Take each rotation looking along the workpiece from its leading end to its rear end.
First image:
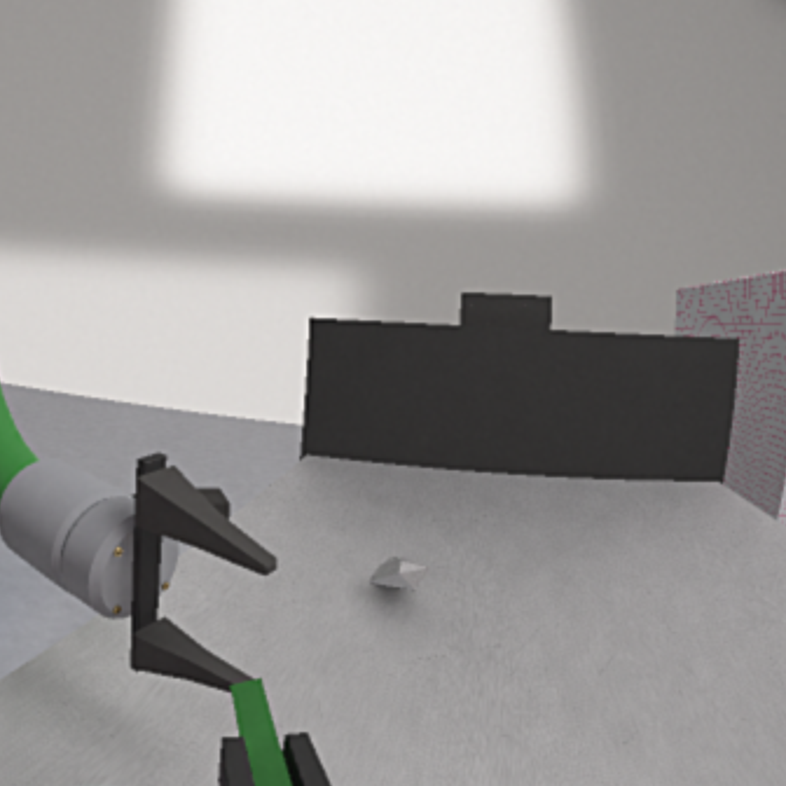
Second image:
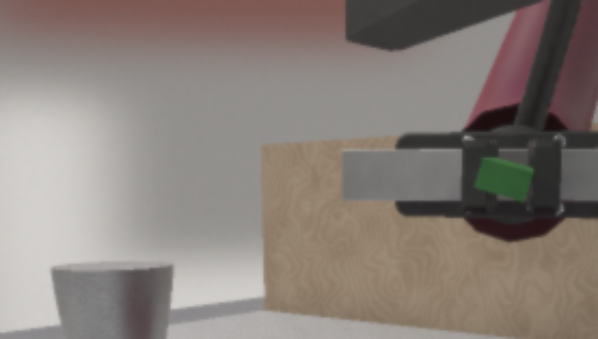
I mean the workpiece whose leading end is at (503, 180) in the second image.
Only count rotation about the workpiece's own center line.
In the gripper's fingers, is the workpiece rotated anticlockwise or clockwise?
Clockwise
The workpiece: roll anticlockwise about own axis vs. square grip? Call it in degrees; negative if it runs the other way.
-16
